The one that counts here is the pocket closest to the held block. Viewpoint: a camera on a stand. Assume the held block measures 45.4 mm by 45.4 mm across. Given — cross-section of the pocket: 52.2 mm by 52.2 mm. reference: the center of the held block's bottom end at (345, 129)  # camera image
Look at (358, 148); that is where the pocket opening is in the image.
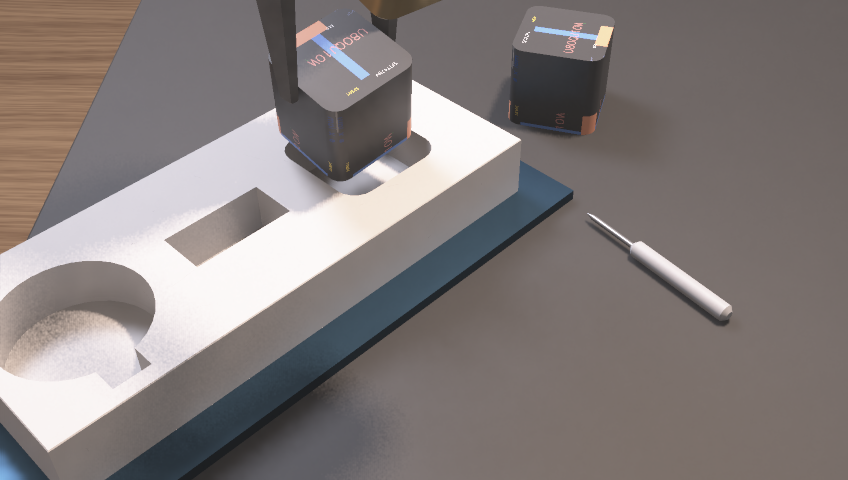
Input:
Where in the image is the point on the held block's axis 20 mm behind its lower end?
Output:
(342, 98)
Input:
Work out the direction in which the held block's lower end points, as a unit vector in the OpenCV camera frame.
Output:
[-0.02, 0.57, 0.82]
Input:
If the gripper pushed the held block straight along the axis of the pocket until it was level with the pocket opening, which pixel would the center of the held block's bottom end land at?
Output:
(346, 144)
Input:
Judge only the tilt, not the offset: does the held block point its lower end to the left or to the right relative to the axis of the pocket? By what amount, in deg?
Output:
1° left
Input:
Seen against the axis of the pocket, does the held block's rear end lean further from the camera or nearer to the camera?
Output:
Nearer
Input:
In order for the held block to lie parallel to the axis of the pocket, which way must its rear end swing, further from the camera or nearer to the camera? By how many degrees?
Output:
13° further
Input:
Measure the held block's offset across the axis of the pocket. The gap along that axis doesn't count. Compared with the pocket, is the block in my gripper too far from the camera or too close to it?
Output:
It's too far from the camera.
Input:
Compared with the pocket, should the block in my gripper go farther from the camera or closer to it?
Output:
It should go closer to the camera.
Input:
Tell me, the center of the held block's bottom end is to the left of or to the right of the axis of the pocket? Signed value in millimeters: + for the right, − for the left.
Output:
-5.2
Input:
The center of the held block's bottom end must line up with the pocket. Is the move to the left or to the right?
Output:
Right
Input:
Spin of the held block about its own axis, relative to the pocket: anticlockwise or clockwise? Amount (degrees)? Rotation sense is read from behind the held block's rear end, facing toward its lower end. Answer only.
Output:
2° clockwise
